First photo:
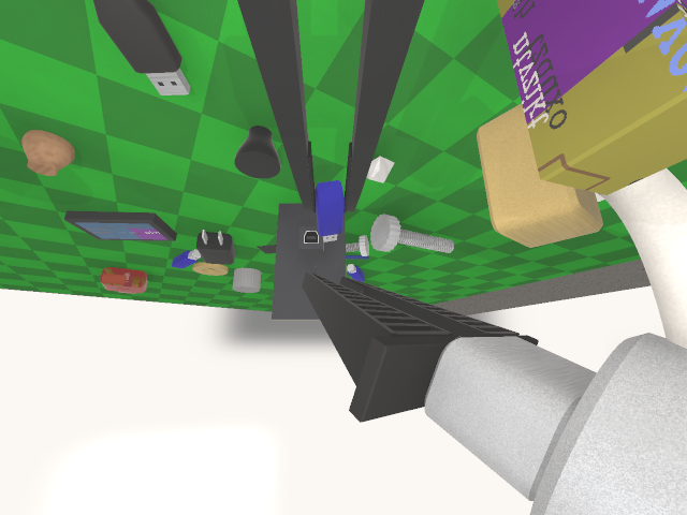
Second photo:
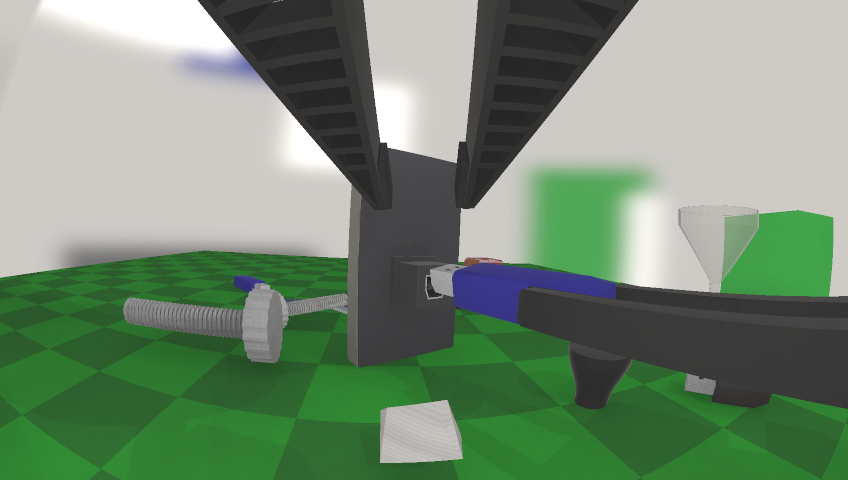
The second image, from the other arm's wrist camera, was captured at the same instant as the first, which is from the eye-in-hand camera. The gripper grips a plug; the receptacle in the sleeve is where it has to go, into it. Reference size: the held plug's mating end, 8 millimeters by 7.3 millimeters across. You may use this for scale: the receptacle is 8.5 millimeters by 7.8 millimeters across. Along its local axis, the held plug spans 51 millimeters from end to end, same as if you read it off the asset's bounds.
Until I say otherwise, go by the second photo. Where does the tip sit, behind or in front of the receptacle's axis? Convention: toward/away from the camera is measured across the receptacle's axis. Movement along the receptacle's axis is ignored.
in front
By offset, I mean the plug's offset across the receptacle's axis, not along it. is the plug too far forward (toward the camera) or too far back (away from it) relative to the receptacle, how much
too far forward, 13 mm
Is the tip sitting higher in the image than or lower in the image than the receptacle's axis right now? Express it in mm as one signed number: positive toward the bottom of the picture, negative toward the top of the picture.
-3
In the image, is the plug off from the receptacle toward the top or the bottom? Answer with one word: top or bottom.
top
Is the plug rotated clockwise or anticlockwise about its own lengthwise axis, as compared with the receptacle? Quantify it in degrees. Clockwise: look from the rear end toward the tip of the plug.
10° anticlockwise
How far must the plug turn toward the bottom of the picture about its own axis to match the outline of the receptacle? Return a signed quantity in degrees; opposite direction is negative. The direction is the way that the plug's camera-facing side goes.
-10
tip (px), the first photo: (329, 235)
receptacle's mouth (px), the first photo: (311, 237)
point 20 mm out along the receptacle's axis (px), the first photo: (309, 223)
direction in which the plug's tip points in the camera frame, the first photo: [-0.04, 0.31, 0.95]
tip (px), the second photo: (440, 278)
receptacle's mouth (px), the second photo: (435, 286)
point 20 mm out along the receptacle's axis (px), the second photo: (475, 296)
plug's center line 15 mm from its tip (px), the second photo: (477, 285)
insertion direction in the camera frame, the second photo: [-0.61, -0.04, 0.79]
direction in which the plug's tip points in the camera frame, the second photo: [-0.60, -0.04, 0.80]
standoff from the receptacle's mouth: 16 mm
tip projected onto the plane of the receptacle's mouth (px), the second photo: (410, 271)
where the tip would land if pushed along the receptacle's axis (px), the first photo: (329, 245)
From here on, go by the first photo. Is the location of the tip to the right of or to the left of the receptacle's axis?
right
